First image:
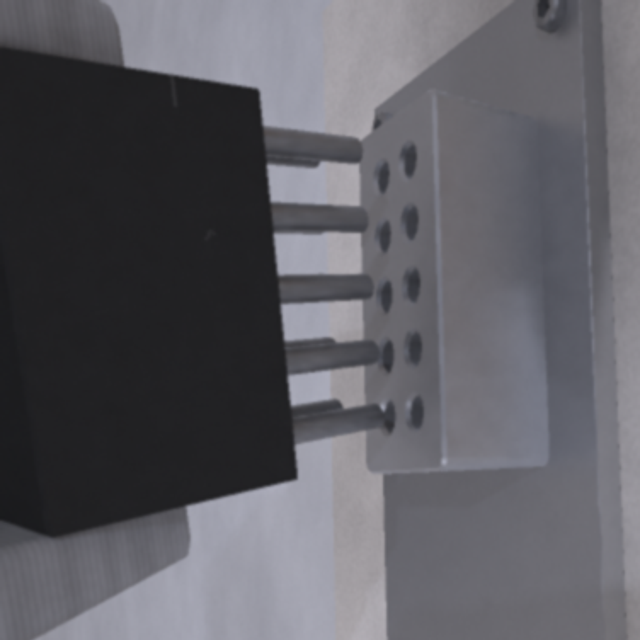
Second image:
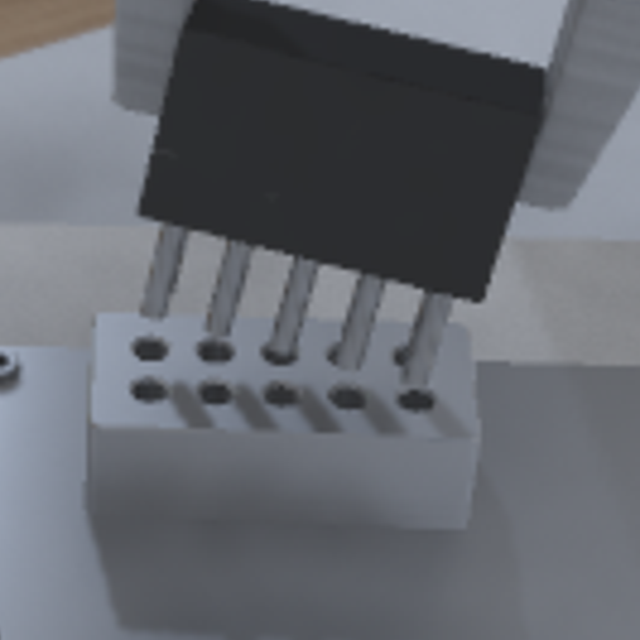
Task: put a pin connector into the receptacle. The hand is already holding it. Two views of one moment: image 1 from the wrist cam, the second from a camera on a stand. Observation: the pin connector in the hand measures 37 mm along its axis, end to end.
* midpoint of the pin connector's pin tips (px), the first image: (345, 286)
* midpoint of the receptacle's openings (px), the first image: (397, 291)
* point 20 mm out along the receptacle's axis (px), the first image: (224, 272)
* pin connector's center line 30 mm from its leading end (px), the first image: (65, 297)
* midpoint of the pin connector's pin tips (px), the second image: (285, 335)
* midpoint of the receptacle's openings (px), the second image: (281, 373)
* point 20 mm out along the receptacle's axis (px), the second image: (294, 242)
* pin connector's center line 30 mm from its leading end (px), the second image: (350, 106)
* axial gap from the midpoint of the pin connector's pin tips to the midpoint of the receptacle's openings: 6.4 mm
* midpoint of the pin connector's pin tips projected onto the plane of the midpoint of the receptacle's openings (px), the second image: (281, 375)
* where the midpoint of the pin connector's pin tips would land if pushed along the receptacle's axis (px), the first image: (395, 291)
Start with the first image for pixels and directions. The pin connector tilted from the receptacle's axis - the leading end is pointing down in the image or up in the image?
up
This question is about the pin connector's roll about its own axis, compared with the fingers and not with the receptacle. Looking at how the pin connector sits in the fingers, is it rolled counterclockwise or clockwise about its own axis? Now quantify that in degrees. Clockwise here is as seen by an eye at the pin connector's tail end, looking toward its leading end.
clockwise, 2 degrees
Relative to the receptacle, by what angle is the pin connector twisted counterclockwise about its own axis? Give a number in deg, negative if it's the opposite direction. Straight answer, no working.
-10
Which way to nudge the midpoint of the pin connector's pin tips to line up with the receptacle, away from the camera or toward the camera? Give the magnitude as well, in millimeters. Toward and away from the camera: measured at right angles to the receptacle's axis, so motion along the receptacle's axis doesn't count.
toward, 0.5 mm
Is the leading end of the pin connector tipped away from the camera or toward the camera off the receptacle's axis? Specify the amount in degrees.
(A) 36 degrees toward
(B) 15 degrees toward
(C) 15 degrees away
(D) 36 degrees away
C
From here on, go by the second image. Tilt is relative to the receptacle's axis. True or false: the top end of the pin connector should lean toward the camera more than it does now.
True
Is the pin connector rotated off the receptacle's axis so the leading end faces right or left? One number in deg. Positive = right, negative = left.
-9
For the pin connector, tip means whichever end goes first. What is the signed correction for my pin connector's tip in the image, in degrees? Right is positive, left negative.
9°
